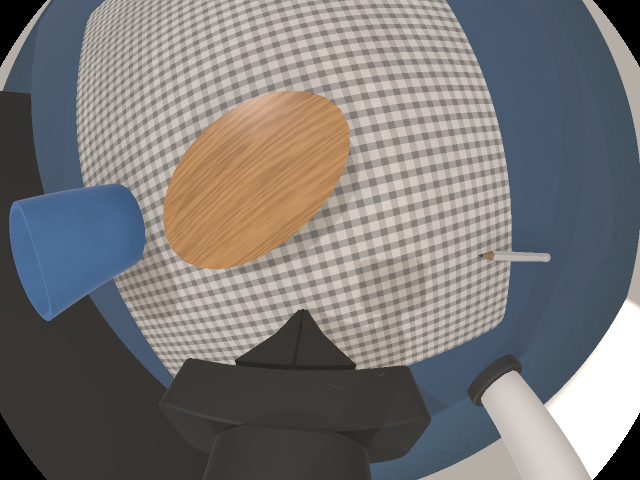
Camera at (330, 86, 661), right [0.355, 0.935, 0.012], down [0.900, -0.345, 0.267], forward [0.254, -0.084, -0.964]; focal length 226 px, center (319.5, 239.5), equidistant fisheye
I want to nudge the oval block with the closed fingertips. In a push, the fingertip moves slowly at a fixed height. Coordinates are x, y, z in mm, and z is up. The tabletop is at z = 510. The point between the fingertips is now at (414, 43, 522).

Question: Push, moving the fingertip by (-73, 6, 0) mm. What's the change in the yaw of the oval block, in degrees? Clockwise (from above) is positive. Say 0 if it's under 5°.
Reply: 0

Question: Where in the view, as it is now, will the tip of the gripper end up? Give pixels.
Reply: (267, 217)

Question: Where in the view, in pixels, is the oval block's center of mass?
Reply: (250, 182)
